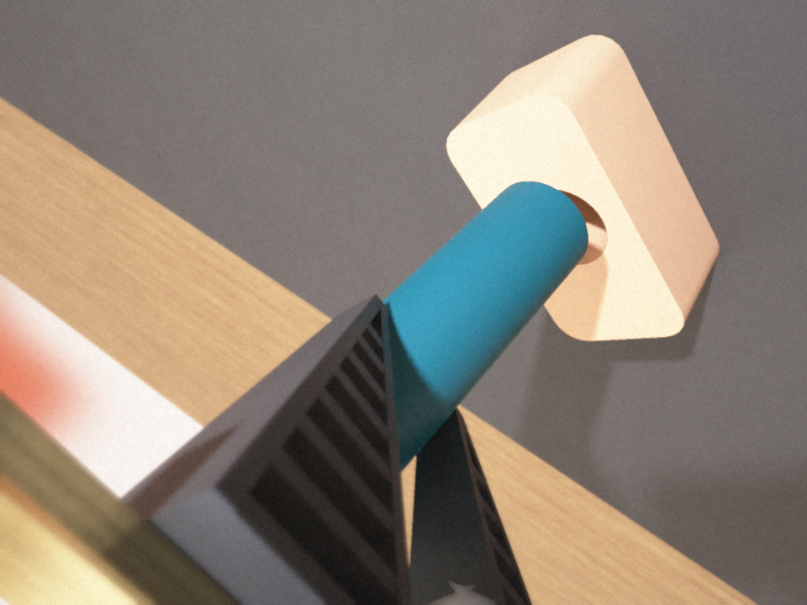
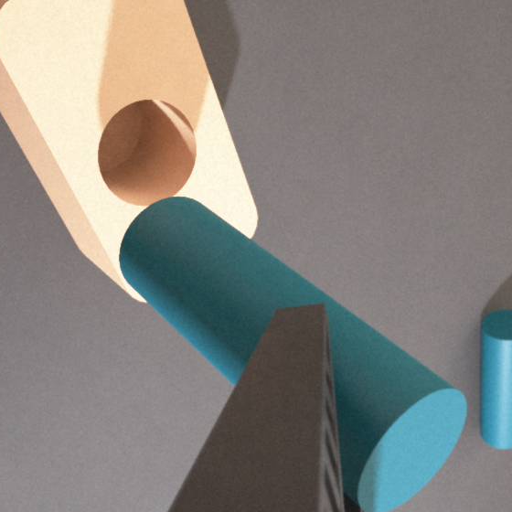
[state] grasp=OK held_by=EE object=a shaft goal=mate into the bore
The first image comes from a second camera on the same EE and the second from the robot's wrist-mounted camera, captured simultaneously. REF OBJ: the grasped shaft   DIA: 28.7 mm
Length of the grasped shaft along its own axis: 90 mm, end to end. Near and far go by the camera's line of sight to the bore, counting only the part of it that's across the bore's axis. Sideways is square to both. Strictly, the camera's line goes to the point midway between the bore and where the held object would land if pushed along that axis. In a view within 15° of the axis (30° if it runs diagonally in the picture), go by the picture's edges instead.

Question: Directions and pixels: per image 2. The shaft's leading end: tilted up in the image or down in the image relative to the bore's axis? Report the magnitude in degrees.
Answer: 3.2° up

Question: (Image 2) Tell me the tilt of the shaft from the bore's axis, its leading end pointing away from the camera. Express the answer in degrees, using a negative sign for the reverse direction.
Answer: -5.0

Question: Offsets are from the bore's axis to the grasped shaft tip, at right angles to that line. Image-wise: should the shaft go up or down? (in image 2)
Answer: Up

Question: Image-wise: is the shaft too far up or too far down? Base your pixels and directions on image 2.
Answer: Too far down

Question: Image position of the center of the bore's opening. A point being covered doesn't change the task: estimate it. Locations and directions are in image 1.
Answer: (562, 228)

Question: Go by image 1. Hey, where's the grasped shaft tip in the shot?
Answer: (539, 227)

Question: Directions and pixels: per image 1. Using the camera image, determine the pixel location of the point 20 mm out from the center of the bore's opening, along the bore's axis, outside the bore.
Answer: (533, 267)

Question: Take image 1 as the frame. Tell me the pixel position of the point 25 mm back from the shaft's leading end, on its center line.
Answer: (491, 277)

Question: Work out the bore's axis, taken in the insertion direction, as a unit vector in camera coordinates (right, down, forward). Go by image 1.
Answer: [0.55, -0.65, 0.51]

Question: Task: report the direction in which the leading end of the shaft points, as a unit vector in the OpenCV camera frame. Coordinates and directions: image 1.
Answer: [0.61, -0.57, 0.55]

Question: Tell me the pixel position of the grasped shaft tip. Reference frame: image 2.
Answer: (169, 247)

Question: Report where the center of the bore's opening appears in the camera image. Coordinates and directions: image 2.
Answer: (149, 154)

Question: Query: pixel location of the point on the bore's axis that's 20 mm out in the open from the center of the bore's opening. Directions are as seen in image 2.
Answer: (184, 174)

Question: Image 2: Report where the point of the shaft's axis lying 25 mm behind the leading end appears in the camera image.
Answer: (222, 291)

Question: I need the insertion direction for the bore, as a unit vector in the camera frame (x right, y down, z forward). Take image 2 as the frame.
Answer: [-0.63, -0.42, 0.66]

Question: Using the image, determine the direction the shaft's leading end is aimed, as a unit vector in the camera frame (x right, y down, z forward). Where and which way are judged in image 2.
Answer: [-0.64, -0.49, 0.59]

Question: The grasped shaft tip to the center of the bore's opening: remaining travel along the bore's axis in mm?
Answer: 22.7 mm

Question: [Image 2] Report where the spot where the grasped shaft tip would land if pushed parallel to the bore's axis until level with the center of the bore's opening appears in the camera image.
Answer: (131, 220)

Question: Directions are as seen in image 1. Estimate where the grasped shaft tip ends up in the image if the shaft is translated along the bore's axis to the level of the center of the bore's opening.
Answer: (574, 181)

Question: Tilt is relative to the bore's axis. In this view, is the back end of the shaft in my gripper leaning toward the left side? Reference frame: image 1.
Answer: Yes

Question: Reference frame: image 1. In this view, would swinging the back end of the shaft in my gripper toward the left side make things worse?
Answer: Yes
